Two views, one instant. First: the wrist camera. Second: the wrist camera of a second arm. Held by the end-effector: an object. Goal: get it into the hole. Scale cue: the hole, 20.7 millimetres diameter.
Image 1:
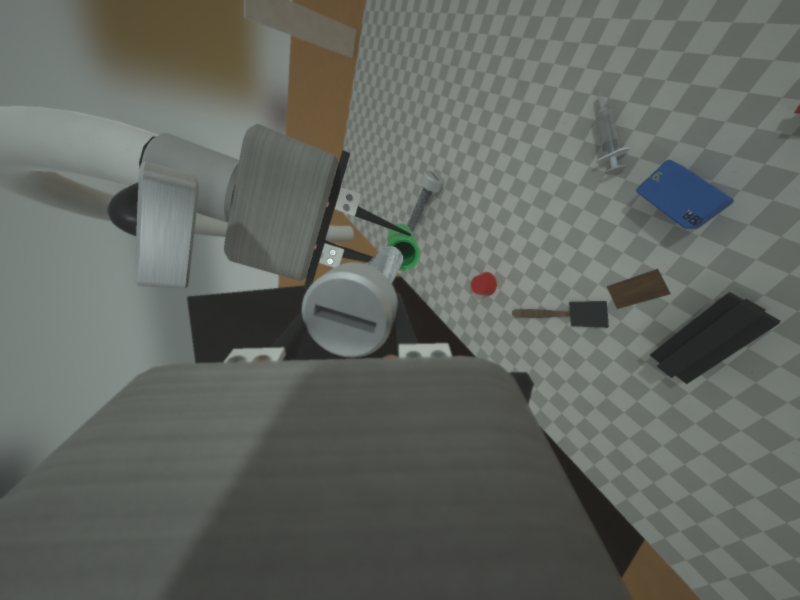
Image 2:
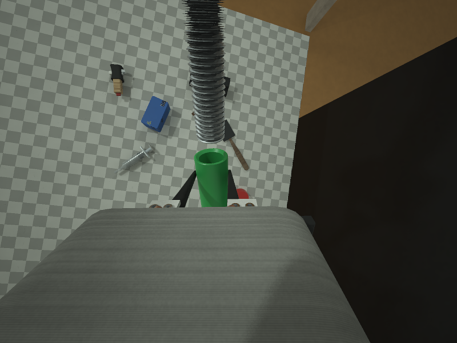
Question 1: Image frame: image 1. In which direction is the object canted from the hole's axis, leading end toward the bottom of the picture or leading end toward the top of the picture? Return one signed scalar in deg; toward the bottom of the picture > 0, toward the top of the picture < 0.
1

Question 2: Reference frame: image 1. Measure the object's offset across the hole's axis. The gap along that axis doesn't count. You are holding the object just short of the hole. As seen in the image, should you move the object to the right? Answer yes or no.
Yes

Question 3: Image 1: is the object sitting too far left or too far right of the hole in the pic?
too far left

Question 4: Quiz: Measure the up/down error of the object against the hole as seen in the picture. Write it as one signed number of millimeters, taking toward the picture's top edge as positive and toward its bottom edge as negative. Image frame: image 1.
+1.5 mm

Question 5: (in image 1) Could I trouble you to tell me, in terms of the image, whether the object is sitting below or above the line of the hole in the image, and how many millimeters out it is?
Above, 1.5 mm

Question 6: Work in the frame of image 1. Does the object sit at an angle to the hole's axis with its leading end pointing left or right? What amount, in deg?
right, 9 deg

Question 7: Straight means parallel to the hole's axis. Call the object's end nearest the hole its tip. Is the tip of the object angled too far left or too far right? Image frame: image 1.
Too far right
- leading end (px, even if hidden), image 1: (390, 258)
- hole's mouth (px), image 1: (403, 254)
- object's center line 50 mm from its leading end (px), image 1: (377, 276)
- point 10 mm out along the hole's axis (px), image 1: (404, 257)
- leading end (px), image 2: (210, 136)
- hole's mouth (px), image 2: (211, 155)
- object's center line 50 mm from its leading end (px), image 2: (206, 50)
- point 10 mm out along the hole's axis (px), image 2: (210, 144)
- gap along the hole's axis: 21.0 mm
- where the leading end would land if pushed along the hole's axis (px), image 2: (212, 162)
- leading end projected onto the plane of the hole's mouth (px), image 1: (390, 252)
